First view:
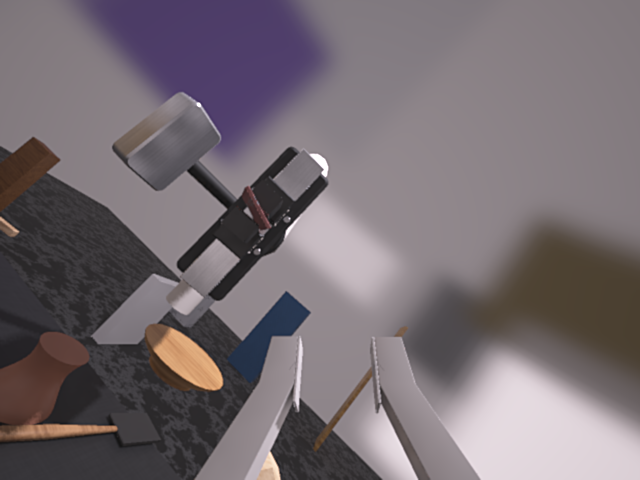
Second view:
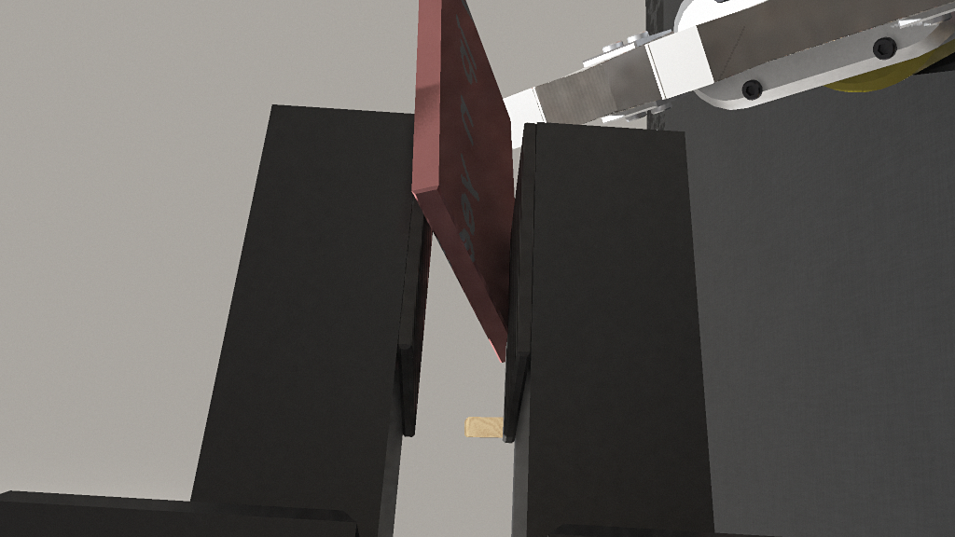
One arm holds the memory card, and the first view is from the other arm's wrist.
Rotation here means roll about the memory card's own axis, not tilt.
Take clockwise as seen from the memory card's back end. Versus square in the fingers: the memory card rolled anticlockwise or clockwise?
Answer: anticlockwise
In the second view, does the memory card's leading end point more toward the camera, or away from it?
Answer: away
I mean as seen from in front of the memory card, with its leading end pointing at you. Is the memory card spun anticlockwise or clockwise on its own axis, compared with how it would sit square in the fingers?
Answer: clockwise
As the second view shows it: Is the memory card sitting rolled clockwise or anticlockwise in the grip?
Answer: anticlockwise
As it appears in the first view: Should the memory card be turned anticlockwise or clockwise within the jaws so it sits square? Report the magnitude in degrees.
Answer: 19° anticlockwise
